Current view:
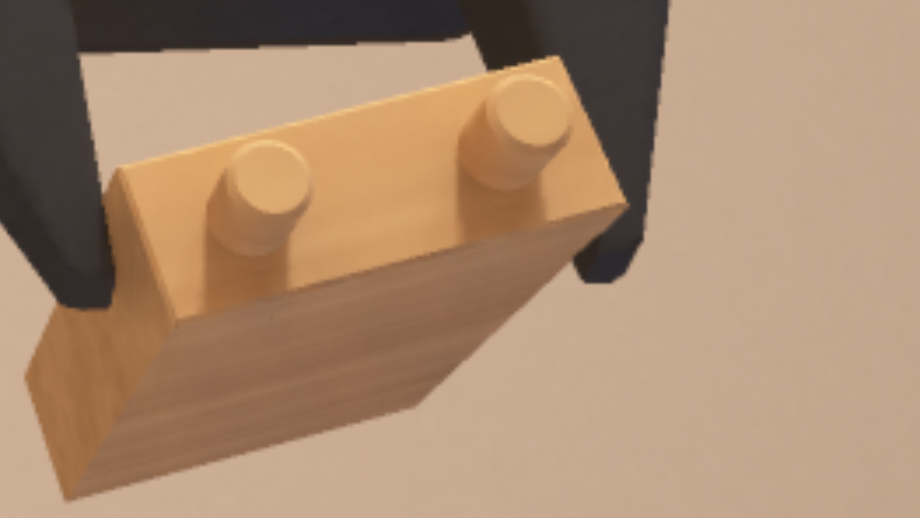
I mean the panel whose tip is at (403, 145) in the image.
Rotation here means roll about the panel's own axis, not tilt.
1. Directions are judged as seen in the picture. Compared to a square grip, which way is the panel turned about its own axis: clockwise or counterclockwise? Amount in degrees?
11.7° counterclockwise
